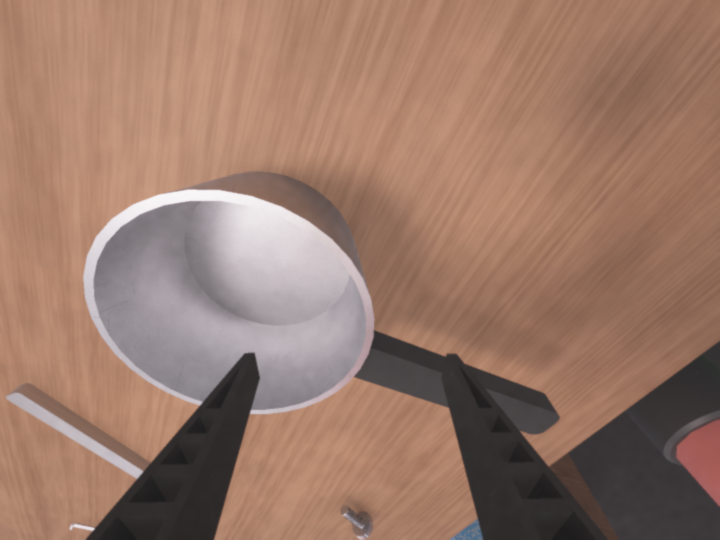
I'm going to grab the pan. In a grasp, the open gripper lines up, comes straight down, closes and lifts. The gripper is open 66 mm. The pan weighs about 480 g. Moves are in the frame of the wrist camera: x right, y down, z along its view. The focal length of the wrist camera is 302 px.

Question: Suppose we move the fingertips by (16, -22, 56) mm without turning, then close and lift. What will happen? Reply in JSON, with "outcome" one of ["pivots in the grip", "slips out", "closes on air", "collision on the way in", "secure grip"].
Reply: {"outcome": "secure grip"}

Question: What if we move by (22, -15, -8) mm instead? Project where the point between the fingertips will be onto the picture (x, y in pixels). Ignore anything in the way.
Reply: (419, 329)

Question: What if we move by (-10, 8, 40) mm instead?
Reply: (334, 356)

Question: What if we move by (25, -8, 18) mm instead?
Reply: (413, 333)

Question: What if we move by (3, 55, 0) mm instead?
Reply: (360, 520)

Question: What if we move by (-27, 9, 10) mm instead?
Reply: (282, 381)

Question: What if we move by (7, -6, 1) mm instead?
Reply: (371, 348)

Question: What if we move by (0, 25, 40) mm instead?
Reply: (353, 391)

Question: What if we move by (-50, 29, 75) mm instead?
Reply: (272, 375)
